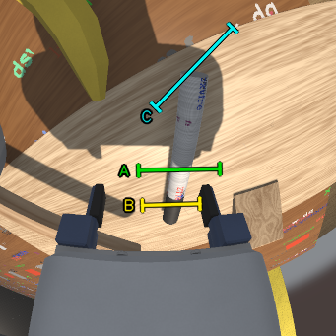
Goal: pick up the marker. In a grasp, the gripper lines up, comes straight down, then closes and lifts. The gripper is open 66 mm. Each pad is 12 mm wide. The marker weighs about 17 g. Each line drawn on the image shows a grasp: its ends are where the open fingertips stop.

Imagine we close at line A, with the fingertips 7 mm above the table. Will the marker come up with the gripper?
Yes
